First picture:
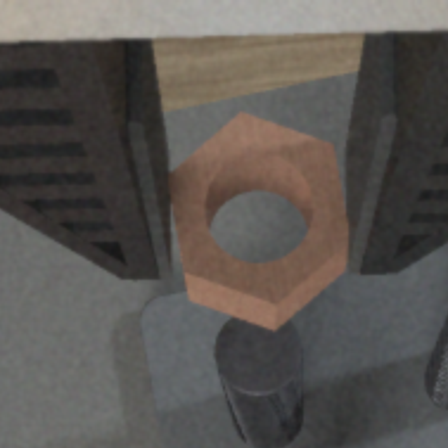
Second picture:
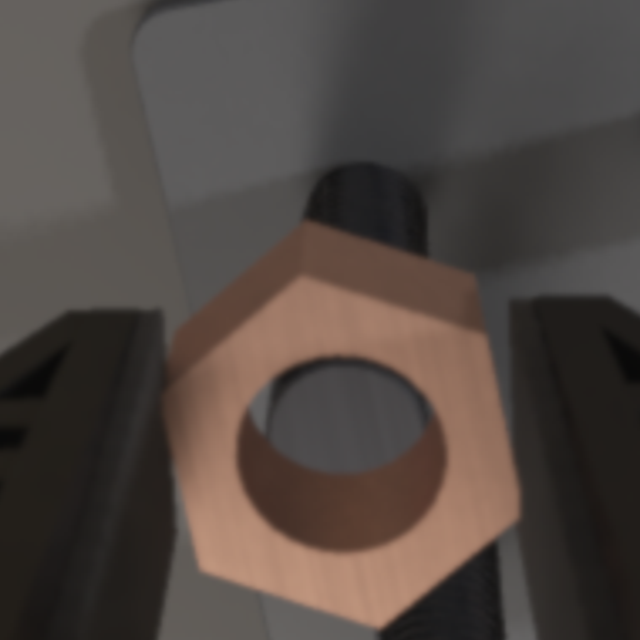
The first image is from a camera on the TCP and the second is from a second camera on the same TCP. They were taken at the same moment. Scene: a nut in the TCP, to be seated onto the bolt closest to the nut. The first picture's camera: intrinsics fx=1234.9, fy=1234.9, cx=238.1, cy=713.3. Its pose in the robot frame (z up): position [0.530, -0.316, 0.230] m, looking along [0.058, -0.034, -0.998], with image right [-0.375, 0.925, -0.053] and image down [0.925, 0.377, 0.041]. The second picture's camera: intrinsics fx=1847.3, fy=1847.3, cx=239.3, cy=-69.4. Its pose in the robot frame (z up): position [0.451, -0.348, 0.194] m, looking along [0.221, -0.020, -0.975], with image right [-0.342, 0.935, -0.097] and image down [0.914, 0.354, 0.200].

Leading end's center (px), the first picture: (258, 241)
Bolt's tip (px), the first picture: (258, 350)
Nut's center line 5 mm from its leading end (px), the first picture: (258, 222)
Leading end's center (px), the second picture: (341, 382)
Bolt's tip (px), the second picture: (346, 437)
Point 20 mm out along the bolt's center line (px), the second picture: (329, 629)
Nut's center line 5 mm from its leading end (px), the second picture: (341, 423)
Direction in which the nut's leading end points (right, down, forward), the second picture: [0.06, -0.17, 0.98]
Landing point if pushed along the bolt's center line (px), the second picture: (349, 305)
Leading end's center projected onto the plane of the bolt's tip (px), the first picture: (261, 273)
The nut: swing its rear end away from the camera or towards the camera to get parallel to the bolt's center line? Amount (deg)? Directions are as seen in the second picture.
Away, 1.9°
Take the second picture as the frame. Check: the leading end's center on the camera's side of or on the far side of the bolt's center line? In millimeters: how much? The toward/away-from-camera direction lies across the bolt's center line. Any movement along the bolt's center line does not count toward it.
Camera's side, 8.4 mm
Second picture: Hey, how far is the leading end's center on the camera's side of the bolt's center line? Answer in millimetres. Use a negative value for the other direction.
8.4
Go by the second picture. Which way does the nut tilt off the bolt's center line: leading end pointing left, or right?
Left
